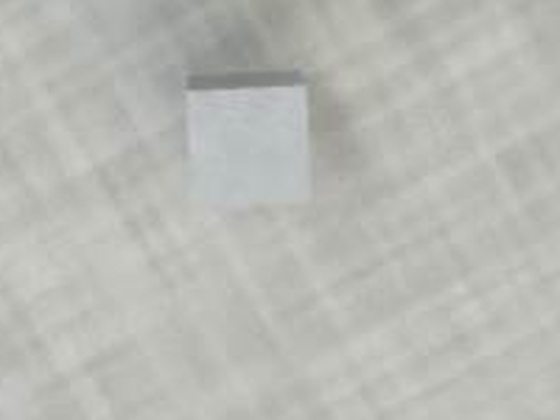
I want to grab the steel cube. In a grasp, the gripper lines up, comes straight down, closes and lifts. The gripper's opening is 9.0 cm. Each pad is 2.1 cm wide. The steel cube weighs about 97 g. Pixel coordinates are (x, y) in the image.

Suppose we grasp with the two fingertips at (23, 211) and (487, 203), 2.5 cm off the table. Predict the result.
The fingers miss it, and close on air.
